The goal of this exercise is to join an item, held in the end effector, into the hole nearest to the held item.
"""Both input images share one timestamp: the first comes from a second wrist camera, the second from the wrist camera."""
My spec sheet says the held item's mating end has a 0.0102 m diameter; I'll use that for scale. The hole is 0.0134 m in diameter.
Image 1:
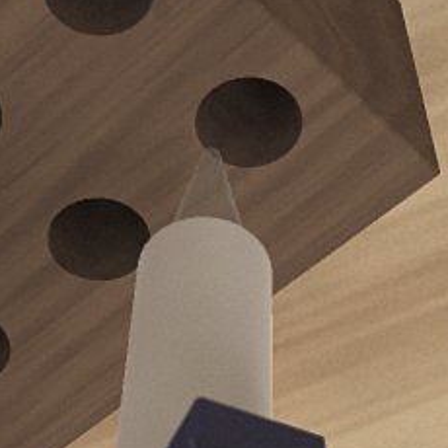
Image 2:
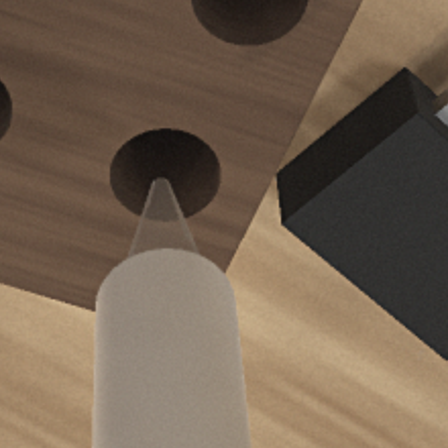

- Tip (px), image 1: [211, 154]
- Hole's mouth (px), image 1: [248, 122]
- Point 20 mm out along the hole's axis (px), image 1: [253, 221]
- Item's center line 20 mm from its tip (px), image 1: [205, 256]
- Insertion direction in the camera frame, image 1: [-0.01, -0.46, 0.89]
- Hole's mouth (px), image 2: [165, 175]
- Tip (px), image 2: [160, 185]
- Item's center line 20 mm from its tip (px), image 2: [165, 290]
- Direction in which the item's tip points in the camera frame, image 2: [-0.05, -0.41, 0.91]
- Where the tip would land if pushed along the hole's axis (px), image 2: [160, 140]
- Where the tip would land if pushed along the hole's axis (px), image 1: [210, 111]
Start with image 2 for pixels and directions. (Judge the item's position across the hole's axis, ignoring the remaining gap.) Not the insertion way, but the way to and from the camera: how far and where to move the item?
4.9 mm farther from the camera
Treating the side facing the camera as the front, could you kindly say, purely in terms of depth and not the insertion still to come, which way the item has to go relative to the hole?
Toward the back
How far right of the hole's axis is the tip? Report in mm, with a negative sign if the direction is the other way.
-0.5
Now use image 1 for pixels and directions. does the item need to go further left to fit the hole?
no
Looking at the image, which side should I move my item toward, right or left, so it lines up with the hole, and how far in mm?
Right, 4.6 mm
